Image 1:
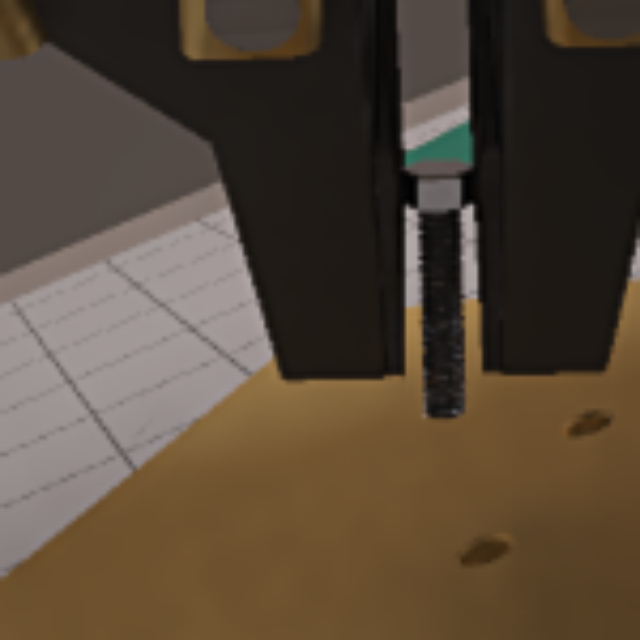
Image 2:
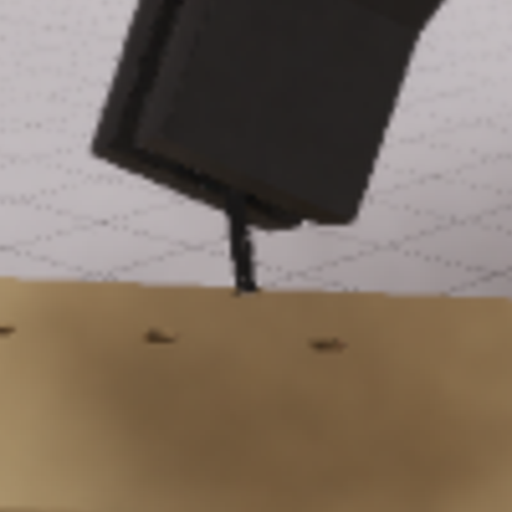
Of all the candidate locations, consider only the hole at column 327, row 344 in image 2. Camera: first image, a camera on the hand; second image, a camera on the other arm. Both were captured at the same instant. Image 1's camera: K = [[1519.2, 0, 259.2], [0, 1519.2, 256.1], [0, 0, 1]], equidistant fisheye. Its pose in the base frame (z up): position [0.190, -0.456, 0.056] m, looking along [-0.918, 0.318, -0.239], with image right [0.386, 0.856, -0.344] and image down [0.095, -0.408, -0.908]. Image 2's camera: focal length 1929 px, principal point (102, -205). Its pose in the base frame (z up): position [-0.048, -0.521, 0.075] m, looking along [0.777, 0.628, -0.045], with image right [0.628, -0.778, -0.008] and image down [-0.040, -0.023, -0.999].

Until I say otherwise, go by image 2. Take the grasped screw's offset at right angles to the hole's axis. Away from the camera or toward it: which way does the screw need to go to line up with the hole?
away
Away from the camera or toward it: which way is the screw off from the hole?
toward
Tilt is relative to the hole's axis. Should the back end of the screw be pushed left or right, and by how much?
Right, 7.8°
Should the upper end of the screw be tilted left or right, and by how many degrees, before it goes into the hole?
Right, 7.8 degrees
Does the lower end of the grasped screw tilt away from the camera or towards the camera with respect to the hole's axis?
Towards
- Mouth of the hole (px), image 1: (484, 549)
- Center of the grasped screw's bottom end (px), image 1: (444, 412)
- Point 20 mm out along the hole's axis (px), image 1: (383, 262)
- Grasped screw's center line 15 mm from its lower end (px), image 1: (439, 195)
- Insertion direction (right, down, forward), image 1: [0.34, 0.91, 0.24]
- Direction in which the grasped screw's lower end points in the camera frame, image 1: [0.06, 0.96, 0.27]
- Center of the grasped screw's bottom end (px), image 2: (247, 294)
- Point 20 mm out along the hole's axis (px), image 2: (327, 142)
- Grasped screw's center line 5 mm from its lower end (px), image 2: (240, 241)
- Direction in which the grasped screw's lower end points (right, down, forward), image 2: [0.12, 0.97, -0.22]
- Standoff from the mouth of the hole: 6.2 mm
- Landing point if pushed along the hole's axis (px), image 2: (247, 357)
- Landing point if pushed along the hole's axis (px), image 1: (472, 491)
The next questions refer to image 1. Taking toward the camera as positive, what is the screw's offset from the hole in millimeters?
-8.9 mm
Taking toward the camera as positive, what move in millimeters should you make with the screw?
8.9 mm
